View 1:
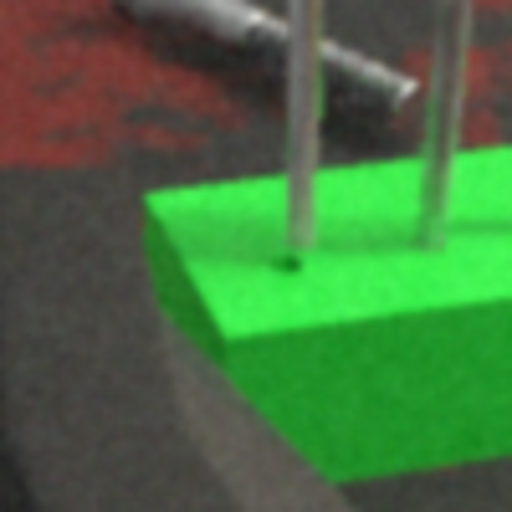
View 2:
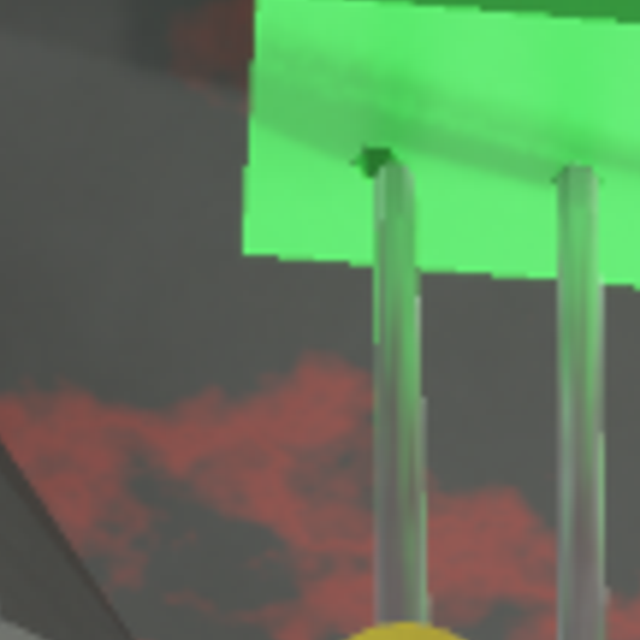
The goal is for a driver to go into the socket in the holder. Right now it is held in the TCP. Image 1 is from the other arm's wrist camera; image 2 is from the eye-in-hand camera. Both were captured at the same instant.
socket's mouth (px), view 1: [286, 264]
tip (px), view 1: [299, 244]
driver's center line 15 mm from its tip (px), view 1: [302, 120]
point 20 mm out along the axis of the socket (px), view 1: [297, 113]
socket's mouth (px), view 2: [377, 164]
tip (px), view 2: [394, 178]
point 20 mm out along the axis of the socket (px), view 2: [367, 318]
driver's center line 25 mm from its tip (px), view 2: [397, 328]
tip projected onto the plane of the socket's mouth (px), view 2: [395, 162]
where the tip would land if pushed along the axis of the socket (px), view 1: [298, 260]
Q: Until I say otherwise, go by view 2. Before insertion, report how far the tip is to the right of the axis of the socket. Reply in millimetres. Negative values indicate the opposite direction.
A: 1.6
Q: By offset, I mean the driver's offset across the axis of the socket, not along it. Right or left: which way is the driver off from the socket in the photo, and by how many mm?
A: Right, 1.6 mm
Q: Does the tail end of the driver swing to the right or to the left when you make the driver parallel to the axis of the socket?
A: left
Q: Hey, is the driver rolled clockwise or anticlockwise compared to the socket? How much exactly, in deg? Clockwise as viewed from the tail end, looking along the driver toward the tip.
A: Unclear from this view: somewhere between 21.0 degrees clockwise and 22.0 degrees anticlockwise. A closer look or another angle would help.
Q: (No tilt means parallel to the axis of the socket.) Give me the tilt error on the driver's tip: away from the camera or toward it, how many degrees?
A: Away from the camera, 11.1°
